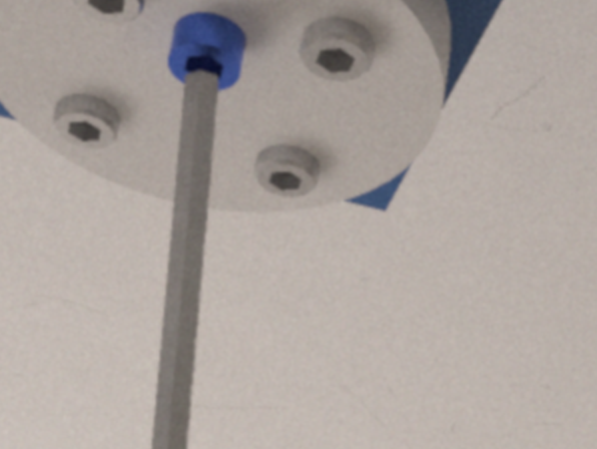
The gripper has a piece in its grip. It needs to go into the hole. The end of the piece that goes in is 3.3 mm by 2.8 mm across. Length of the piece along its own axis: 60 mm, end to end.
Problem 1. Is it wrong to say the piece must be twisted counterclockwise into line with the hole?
Yes

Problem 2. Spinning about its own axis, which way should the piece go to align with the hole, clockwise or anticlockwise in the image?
It should go clockwise.

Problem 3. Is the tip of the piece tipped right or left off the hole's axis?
Left

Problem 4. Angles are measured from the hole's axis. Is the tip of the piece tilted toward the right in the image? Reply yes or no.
no

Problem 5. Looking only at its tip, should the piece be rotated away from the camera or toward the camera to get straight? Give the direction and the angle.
Away from the camera, 7°

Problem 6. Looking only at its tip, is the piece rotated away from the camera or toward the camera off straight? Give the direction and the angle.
Toward the camera, 7°

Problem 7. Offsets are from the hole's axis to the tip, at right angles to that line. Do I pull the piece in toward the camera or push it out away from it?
Push it out away from the camera, 0.8 mm.

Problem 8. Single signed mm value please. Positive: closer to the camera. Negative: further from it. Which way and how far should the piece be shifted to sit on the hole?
-0.8

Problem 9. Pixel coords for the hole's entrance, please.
(204, 67)

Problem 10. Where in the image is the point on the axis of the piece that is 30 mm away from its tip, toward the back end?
(173, 407)

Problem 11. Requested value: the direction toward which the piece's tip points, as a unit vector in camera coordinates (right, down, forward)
[0.07, -0.98, 0.20]

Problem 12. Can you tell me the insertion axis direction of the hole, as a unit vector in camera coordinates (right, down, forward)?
[0.15, -0.93, 0.32]

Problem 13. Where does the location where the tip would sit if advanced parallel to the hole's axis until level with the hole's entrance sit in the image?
(205, 62)
